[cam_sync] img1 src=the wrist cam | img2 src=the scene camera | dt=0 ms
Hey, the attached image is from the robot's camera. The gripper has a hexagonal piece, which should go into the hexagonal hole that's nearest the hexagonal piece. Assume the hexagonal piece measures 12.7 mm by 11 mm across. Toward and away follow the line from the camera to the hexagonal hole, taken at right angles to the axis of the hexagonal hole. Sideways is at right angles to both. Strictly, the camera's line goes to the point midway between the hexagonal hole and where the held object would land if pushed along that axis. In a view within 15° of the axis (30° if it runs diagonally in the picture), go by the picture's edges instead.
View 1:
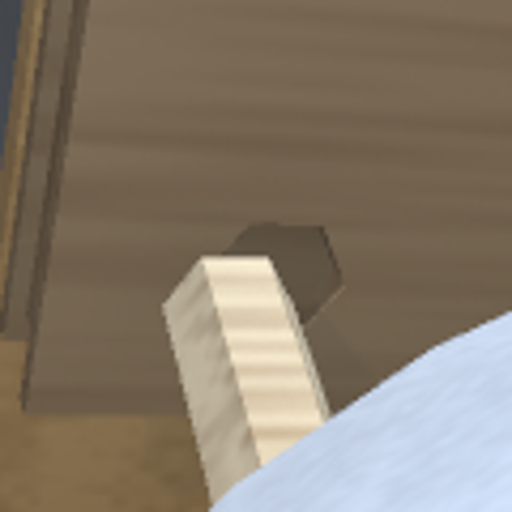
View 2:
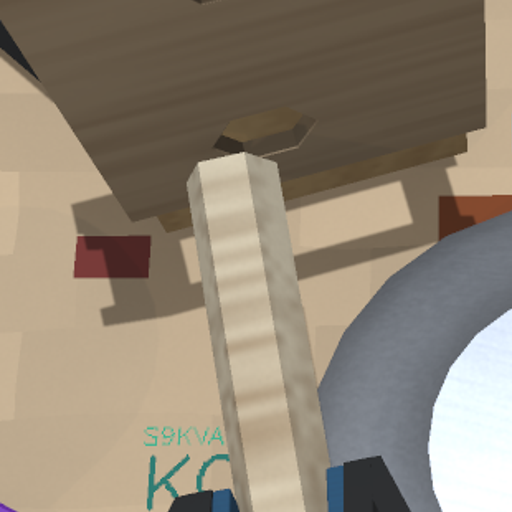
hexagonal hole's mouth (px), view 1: x=274, y=282
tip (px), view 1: x=228, y=305
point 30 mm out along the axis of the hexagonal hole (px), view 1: x=366, y=477
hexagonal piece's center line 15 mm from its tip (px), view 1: x=257, y=401
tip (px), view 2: x=231, y=172
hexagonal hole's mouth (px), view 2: x=265, y=134
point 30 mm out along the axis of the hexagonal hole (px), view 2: x=319, y=333
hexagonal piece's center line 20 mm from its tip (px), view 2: x=254, y=308
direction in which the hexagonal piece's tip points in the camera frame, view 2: [-0.21, -0.93, 0.30]
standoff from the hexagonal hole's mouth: 0.0043 m
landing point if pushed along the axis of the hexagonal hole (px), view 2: x=224, y=145
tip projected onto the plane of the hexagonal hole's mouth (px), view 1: x=217, y=281
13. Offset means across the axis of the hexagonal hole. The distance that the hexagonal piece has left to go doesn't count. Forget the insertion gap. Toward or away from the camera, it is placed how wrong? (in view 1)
Too much toward the camera
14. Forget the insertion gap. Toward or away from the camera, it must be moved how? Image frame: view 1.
Away from the camera
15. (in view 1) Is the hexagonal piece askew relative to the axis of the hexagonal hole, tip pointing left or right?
right
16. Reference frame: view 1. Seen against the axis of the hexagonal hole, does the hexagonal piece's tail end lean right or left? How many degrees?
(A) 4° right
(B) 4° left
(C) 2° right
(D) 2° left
B
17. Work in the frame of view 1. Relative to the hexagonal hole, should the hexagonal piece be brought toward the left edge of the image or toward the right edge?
It should be brought toward the right edge.
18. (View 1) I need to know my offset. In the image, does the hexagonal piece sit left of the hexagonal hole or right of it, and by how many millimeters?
Left of it, 4.9 mm
